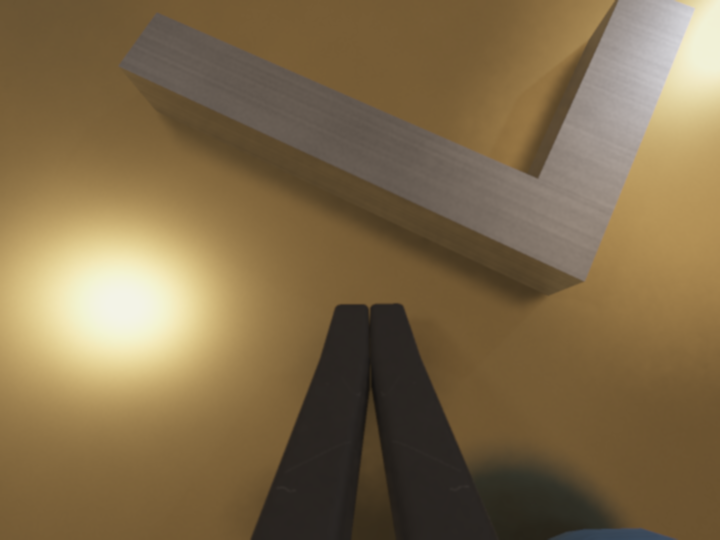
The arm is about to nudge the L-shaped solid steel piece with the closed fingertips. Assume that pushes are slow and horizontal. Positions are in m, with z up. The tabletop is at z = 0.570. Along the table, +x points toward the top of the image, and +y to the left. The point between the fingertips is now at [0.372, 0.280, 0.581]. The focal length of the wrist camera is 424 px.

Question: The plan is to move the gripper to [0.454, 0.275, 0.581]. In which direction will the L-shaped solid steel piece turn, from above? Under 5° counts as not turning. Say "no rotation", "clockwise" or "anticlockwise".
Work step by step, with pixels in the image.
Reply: The push goes from [369, 322] to [385, 36].
In the image, it goes mostly up.
The center of mass is at [434, 140].
The push's line passes left of the center of mass.
Pushing up, left of the center of mass, turns it clockwise.
Answer: clockwise

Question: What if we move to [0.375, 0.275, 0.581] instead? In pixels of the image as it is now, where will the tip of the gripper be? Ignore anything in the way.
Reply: [390, 311]

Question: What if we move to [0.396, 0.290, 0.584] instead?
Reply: [331, 224]
